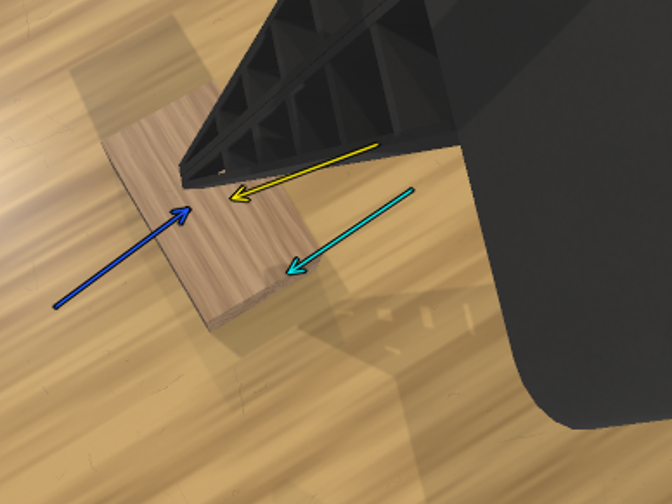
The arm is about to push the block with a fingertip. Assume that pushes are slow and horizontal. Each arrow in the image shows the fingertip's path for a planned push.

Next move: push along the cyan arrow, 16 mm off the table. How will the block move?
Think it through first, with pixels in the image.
The push goes from (411, 190) to (289, 272).
In the image, it goes mostly left.
The center of mass is at (211, 207).
The push's line passes below the center of mass.
Pushing left, below the center of mass, turns it clockwise.
Answer: It slides, and turns clockwise by about 15° (seen from above).
